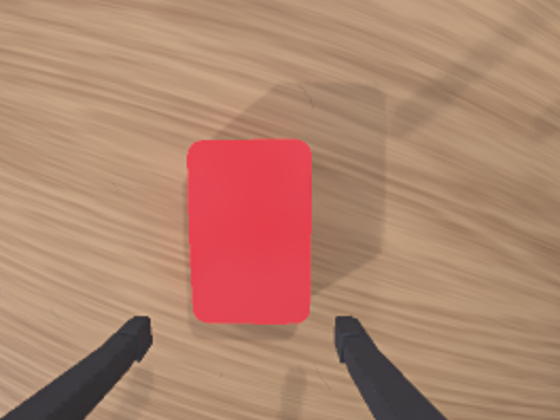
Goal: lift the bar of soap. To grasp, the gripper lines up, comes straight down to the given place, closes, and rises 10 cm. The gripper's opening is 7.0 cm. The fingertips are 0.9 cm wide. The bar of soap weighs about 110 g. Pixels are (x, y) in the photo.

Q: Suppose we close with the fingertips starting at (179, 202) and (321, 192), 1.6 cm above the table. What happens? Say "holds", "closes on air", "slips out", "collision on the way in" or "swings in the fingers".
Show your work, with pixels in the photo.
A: Way in: clear.
The fingers overlap it by 1.0 cm from their tips.
Width at the pads: 5.8 cm
Once gripped, the pads press on it head-on.
Weight: about 110 g
Center of mass: (251, 230), 1.7 cm horizontally from the middle of where it's gripped
The pads can hold that.
Answer: holds
